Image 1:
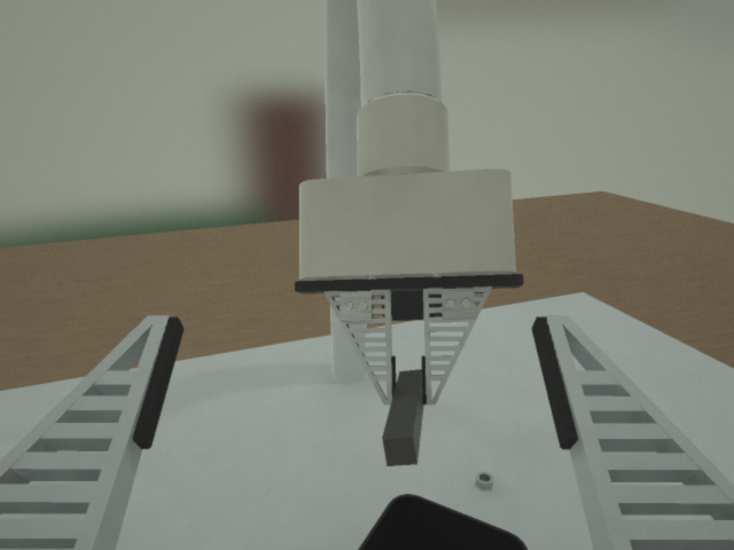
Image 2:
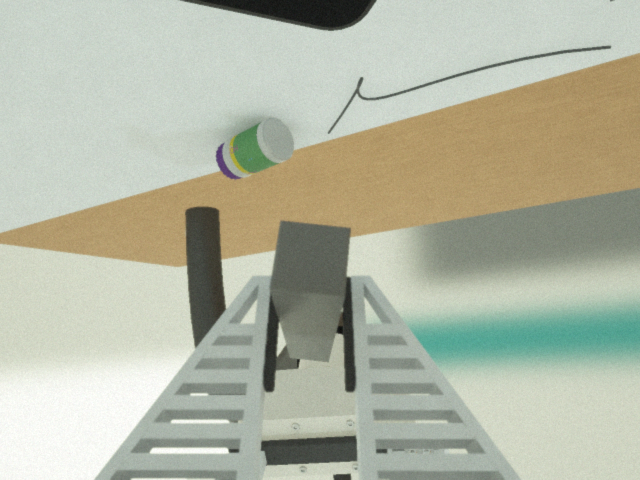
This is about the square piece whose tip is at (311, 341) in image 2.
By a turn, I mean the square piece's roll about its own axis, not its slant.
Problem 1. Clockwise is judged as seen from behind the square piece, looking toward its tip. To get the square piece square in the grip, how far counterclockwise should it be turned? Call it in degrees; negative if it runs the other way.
6.2
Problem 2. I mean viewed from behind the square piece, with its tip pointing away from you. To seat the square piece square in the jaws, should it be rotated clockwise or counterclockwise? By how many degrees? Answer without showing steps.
counterclockwise, 6.2°
